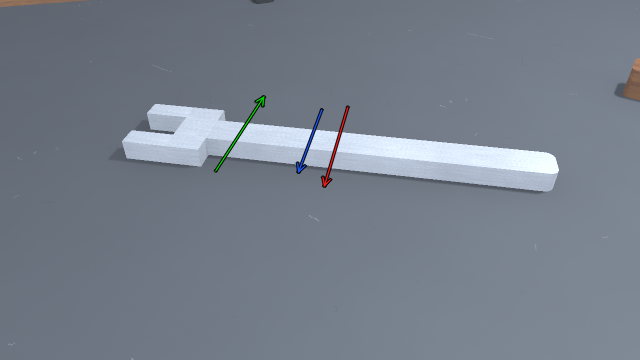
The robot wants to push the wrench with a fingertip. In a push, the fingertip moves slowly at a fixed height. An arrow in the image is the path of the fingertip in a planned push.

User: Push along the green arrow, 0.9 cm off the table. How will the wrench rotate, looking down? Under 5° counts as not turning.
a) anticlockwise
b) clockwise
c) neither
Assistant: b
